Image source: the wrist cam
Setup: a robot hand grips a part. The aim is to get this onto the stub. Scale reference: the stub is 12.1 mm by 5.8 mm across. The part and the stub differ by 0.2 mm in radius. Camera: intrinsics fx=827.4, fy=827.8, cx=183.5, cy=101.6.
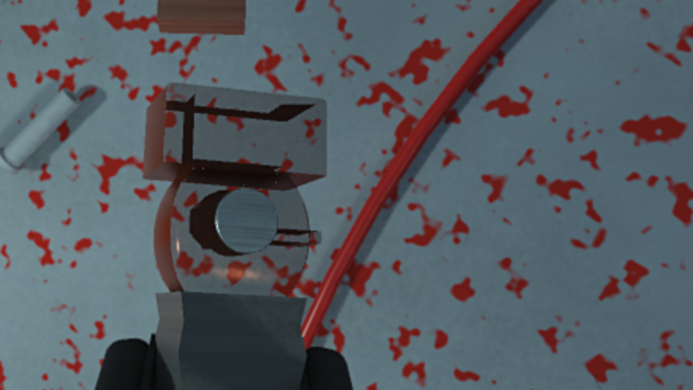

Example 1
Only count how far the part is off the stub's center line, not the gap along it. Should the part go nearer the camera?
Yes
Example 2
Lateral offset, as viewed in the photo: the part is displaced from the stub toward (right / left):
Right
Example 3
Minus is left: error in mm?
4.8 mm
